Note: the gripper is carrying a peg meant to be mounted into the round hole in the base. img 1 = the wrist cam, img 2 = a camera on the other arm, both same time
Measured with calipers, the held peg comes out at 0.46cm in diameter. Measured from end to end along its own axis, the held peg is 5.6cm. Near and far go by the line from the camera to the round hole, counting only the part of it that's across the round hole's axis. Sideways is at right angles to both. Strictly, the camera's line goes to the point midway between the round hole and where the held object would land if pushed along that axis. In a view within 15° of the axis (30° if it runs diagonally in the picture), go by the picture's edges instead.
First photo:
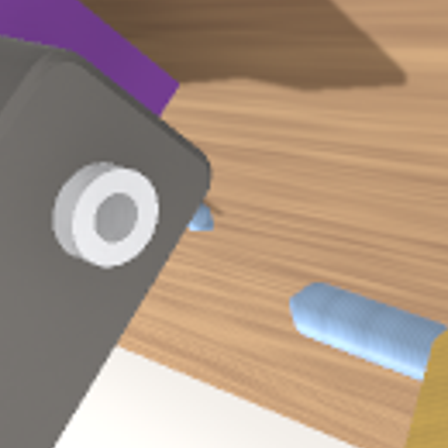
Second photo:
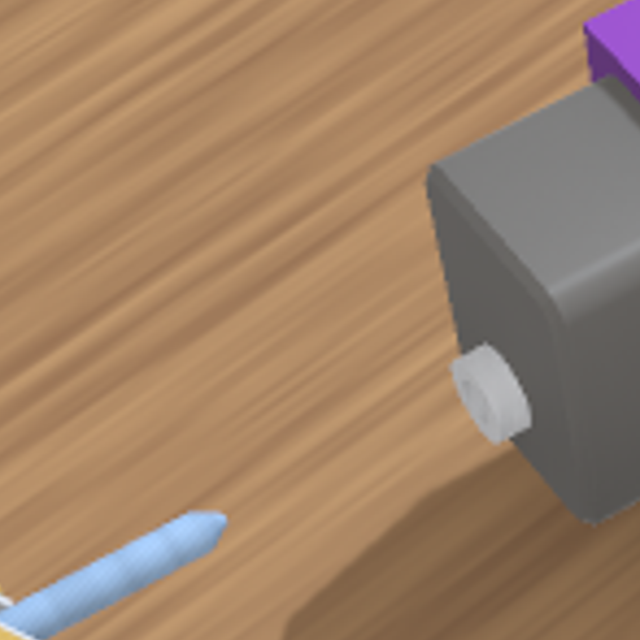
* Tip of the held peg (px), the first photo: (294, 301)
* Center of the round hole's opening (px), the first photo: (116, 217)
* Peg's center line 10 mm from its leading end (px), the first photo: (369, 329)
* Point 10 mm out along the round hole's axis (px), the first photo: (171, 237)
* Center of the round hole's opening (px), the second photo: (475, 402)
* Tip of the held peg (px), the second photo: (225, 518)
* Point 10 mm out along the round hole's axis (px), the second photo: (394, 445)
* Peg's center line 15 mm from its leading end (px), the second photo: (96, 587)
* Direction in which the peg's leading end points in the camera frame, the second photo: [0.82, -0.50, 0.29]
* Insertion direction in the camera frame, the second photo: [0.82, -0.50, 0.29]
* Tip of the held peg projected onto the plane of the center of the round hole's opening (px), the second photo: (470, 388)
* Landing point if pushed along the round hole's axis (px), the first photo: (113, 234)
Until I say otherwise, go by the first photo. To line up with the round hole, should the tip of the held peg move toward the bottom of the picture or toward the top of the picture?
Up
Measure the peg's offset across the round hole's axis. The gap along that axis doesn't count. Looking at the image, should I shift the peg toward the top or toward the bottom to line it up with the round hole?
Shift it toward the top of the image.
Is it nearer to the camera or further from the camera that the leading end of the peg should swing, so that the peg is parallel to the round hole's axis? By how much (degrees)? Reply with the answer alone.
0°
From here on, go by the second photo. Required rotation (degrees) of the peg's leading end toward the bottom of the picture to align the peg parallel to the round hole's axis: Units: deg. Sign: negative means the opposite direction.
0
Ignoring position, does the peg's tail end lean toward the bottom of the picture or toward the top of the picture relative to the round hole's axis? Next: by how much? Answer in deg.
0°
